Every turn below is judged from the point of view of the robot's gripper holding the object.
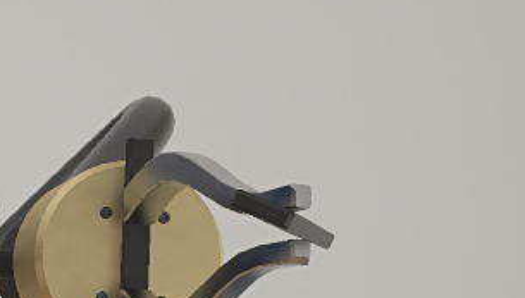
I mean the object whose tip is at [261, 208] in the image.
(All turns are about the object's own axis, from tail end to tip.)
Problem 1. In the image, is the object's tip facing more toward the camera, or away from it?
toward
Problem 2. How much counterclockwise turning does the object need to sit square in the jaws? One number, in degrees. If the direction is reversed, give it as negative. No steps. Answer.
-24
